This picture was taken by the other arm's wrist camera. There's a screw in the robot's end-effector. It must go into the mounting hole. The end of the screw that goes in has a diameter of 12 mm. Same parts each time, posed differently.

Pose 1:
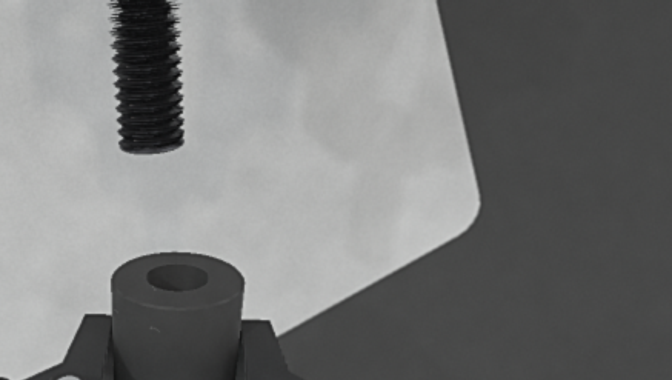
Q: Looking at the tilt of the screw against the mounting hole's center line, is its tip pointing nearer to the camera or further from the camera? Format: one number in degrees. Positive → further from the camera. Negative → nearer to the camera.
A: 0

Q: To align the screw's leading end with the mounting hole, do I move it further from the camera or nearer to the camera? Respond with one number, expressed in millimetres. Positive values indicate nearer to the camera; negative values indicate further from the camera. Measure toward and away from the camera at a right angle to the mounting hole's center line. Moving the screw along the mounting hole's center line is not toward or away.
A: 0.9

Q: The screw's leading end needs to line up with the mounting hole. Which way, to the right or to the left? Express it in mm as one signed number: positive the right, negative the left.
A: 5.3

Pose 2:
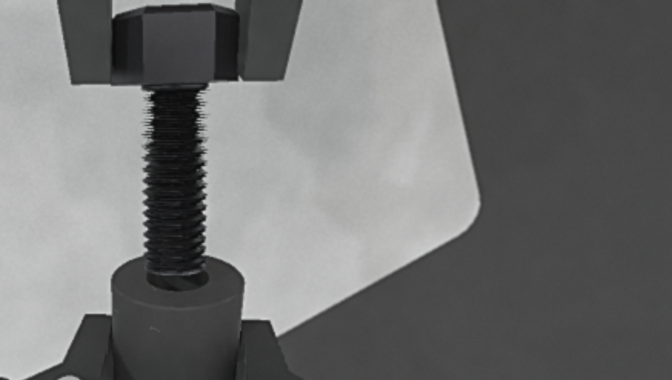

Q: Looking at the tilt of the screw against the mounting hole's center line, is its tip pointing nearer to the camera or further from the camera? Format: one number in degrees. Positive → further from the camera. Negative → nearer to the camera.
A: -9

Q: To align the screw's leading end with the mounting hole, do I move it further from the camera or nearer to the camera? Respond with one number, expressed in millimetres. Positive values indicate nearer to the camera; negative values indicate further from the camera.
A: -3.6

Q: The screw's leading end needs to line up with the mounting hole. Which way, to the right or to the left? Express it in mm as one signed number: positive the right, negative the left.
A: 0.6

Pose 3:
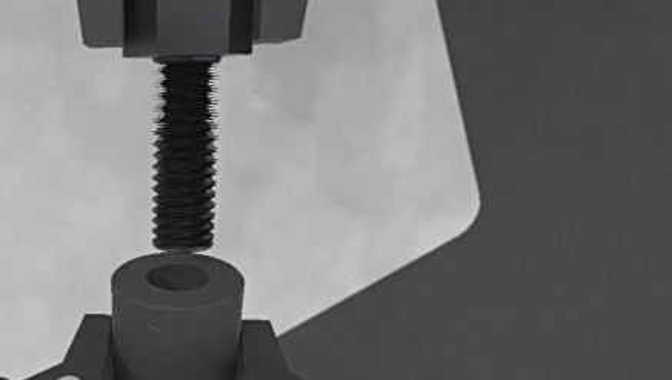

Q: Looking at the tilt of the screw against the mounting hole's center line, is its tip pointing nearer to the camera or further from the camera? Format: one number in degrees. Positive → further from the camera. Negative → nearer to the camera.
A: -8

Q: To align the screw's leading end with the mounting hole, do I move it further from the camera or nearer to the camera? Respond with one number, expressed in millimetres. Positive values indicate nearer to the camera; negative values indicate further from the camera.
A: -1.4

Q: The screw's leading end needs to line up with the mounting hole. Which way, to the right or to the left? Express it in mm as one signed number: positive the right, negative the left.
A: -0.8

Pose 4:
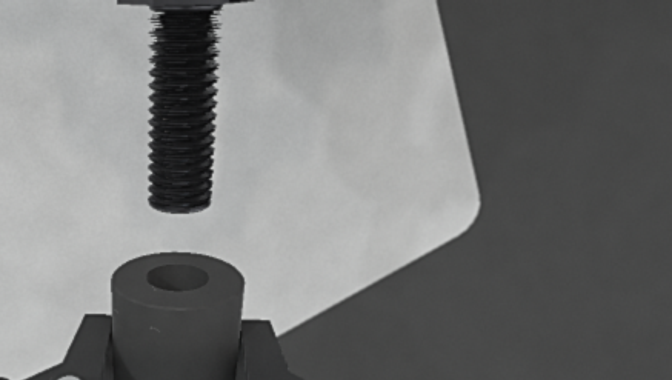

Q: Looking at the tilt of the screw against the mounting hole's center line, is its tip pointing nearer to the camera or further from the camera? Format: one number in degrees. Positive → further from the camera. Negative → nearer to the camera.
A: 0

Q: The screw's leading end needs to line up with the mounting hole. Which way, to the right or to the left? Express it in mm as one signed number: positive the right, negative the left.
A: 0.1

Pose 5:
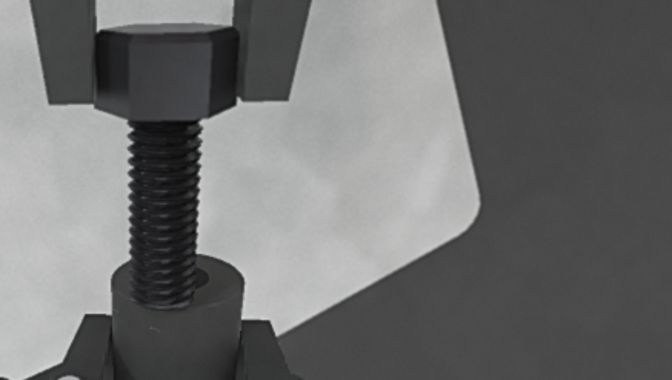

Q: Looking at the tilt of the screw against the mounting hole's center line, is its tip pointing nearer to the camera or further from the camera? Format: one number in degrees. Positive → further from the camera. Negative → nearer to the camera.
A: 0

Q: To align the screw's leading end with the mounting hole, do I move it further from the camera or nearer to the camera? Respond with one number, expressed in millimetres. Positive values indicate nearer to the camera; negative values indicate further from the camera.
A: -11.7

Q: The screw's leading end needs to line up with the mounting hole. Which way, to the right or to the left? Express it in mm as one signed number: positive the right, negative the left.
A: 2.7

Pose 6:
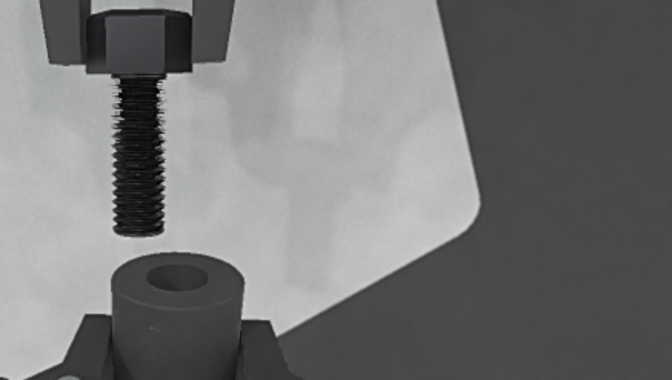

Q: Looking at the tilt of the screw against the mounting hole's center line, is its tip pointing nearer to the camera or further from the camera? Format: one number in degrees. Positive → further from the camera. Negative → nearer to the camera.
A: -8

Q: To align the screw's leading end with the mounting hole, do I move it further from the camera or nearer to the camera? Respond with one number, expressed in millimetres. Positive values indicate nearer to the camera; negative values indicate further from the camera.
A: 19.7

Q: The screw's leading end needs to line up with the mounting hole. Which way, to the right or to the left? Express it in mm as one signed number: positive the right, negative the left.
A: 8.2

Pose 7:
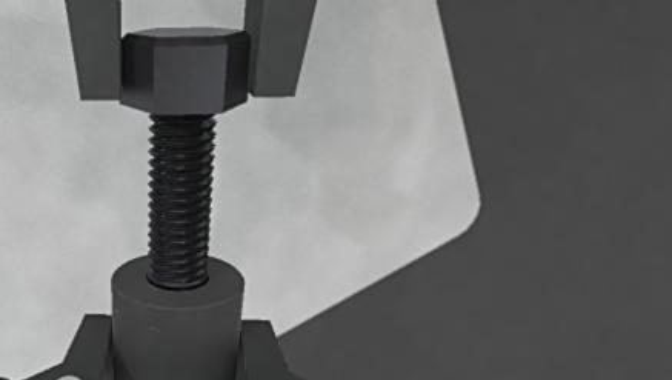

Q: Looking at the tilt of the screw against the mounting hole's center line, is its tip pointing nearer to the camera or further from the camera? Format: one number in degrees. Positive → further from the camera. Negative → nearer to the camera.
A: 0

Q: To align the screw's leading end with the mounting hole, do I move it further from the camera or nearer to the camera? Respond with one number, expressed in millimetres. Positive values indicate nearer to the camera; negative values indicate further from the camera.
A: 0.0

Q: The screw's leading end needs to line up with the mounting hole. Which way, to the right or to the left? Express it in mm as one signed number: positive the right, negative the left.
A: 0.0

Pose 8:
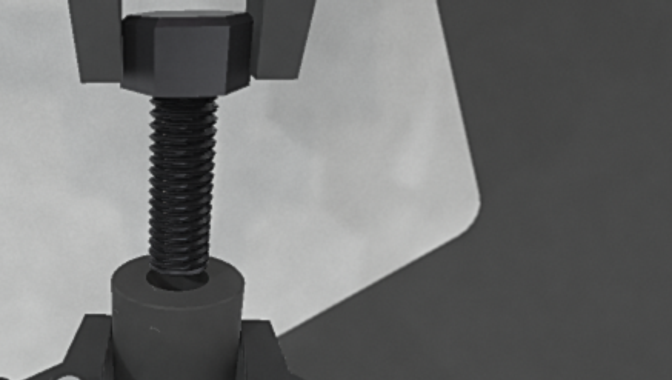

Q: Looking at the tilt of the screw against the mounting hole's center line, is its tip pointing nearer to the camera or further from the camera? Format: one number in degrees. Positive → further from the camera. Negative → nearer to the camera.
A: 0

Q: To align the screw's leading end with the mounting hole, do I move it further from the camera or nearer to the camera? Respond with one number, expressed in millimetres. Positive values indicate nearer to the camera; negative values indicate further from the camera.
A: 0.0

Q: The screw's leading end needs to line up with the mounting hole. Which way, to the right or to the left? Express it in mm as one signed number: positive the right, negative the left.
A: -0.1
